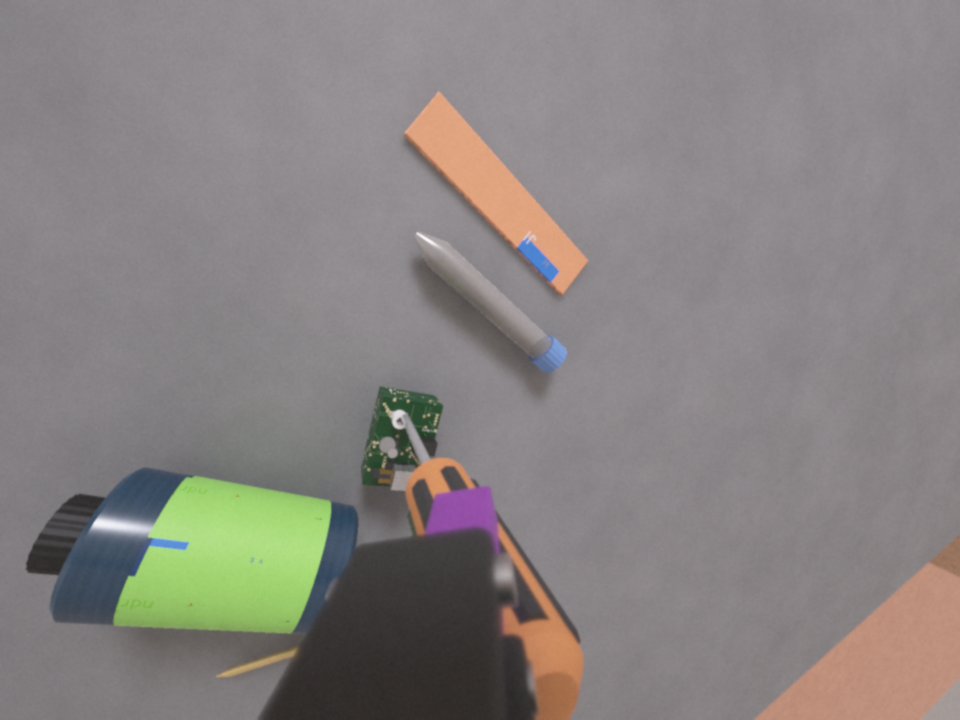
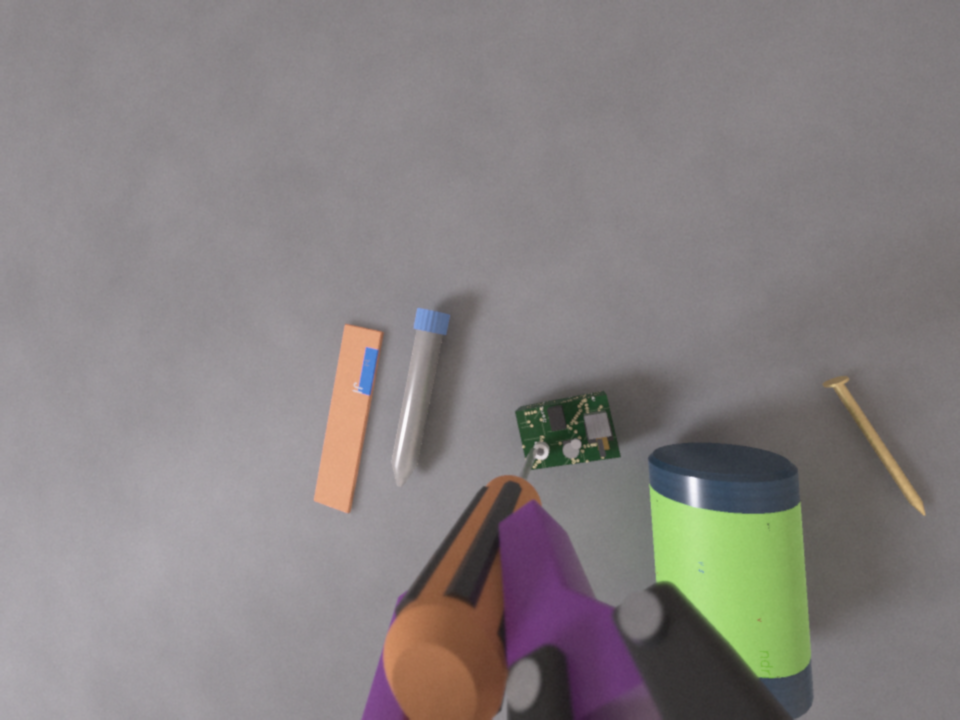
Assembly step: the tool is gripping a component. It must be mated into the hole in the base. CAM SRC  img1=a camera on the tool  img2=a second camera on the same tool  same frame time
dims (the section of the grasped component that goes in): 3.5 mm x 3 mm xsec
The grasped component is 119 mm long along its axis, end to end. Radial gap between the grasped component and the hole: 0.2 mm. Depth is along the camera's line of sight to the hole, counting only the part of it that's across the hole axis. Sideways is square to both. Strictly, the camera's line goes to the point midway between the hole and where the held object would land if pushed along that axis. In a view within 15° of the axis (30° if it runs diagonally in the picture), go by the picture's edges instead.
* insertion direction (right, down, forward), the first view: [-0.34, -0.19, 0.92]
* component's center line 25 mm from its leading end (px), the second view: (526, 468)
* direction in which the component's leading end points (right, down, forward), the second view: [0.25, -0.02, 0.97]
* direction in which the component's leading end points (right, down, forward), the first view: [-0.34, -0.19, 0.92]
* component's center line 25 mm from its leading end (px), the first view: (415, 439)
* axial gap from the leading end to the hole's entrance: 0.1 cm
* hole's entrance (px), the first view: (400, 421)
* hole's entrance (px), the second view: (540, 451)
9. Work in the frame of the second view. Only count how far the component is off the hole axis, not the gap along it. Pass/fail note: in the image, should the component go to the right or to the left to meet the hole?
To the right
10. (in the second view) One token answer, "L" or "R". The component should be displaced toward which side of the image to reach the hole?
R
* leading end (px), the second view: (533, 451)
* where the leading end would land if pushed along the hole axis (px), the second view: (534, 450)
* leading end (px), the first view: (405, 417)
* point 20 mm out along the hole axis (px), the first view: (408, 439)
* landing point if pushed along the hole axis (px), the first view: (404, 416)
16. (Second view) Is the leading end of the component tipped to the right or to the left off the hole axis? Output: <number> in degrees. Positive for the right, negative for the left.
0.0
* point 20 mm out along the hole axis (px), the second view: (535, 465)
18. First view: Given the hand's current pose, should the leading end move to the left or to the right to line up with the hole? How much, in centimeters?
0.2 cm left
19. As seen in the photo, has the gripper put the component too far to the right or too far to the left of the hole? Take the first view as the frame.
It has put it too far to the right.
